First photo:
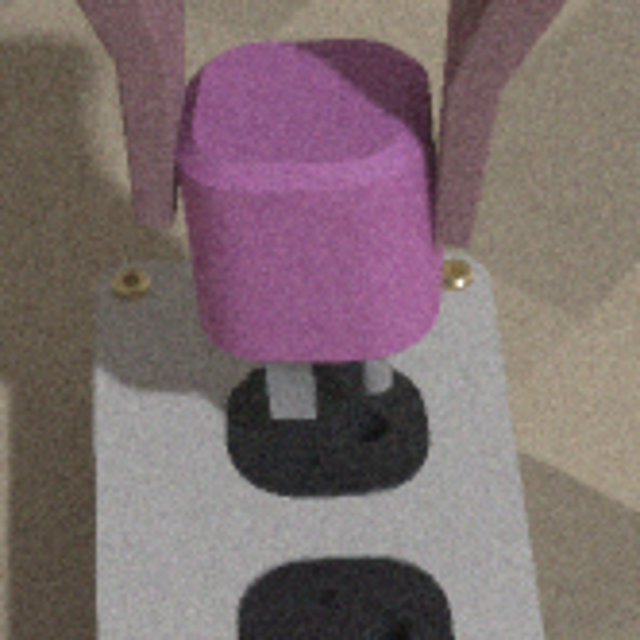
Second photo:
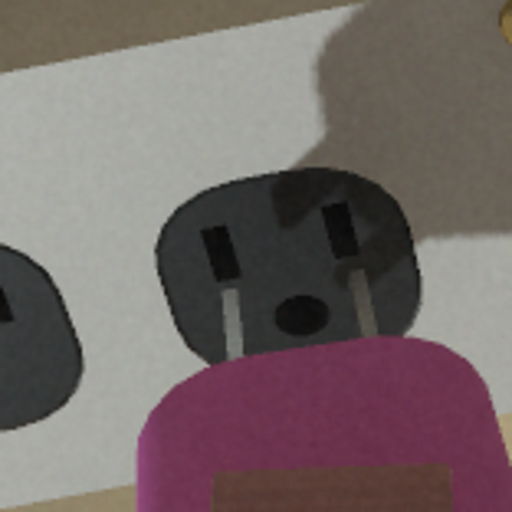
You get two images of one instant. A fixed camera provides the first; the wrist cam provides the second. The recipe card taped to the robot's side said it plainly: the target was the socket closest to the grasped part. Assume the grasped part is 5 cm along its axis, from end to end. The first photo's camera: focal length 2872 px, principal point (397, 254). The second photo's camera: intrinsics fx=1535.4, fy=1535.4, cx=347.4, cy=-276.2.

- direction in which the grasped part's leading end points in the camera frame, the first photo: [0.07, 0.77, 0.63]
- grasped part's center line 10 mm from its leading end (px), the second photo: (310, 418)

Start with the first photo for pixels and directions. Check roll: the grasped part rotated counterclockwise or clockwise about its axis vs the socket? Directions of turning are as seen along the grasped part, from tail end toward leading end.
clockwise
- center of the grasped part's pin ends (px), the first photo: (334, 385)
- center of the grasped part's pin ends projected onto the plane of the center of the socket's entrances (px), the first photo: (332, 424)
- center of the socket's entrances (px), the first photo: (327, 426)
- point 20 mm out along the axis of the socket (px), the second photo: (298, 440)
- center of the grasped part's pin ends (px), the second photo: (299, 343)
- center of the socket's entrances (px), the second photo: (291, 277)
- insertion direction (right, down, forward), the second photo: [-0.07, -0.45, 0.89]

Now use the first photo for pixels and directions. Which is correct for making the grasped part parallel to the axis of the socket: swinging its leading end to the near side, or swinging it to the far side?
far side

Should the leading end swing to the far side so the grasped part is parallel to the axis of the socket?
yes
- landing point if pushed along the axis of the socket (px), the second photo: (296, 282)
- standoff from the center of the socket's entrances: 8.1 mm
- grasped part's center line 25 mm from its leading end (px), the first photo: (318, 249)

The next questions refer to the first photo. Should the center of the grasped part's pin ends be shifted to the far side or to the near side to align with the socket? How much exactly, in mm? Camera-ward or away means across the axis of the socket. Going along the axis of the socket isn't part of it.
0.5 mm to the near side
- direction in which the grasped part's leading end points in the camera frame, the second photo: [-0.14, -0.33, 0.93]
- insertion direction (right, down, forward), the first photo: [-0.04, 0.72, 0.70]
